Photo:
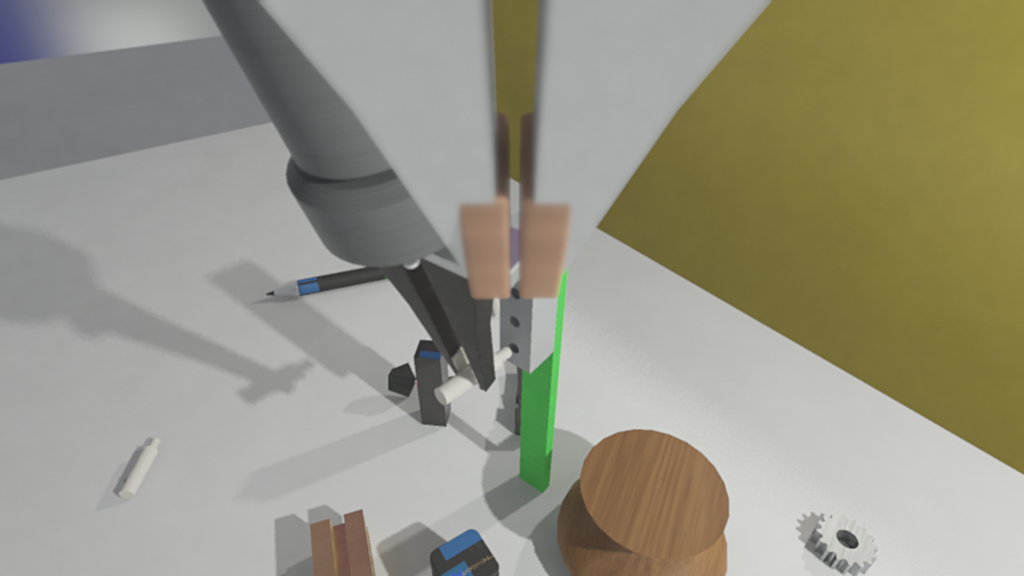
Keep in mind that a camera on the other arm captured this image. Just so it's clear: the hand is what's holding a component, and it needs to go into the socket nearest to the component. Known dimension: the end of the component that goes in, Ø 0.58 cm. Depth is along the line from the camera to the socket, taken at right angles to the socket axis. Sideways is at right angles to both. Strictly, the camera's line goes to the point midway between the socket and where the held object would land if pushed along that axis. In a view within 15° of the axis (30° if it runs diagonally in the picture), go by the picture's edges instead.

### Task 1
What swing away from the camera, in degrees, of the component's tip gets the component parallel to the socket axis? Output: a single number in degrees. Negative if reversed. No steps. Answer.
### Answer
3

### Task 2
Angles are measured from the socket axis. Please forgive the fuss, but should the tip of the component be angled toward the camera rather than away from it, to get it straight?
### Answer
No

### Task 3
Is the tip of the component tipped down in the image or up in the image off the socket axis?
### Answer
down

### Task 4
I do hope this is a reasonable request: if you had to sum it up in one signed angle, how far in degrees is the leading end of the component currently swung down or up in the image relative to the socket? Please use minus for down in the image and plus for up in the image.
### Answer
-6°
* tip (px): [508, 351]
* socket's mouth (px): [514, 348]
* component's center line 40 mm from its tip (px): [447, 392]
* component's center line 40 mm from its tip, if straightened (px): [454, 397]
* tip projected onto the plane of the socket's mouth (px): [510, 348]
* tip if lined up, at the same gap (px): [511, 350]
